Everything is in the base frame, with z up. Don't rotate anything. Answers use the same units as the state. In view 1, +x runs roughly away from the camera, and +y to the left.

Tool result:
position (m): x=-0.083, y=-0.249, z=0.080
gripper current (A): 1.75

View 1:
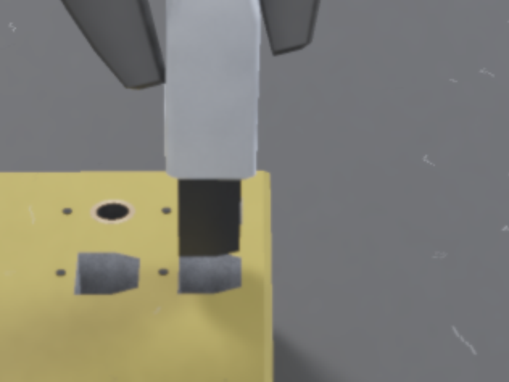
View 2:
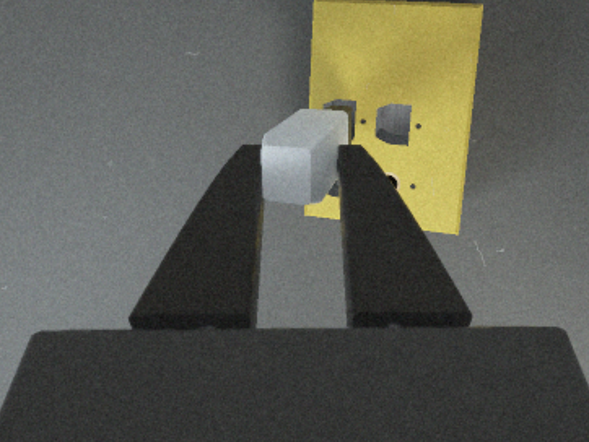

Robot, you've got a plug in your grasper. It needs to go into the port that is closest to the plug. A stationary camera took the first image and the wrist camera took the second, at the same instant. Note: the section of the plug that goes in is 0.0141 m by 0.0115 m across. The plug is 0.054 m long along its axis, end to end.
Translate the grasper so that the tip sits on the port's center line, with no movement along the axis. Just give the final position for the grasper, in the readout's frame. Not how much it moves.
x=-0.084, y=-0.249, z=0.080

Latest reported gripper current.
1.75 A
